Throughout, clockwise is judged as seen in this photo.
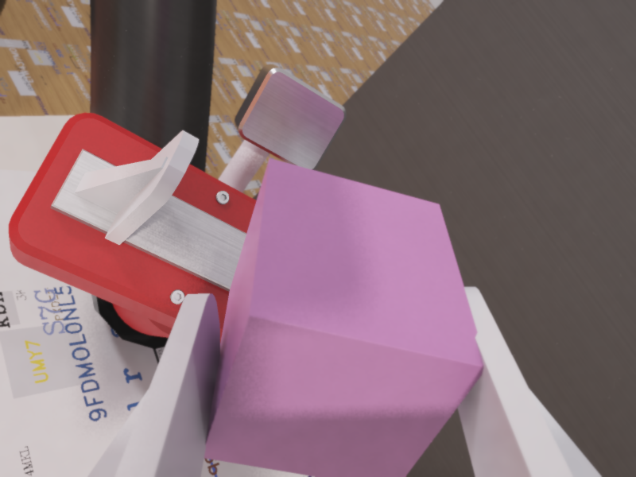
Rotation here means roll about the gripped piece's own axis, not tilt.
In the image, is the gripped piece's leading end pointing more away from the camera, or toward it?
away
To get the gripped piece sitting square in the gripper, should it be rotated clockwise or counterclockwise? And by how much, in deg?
counterclockwise, 18.9°
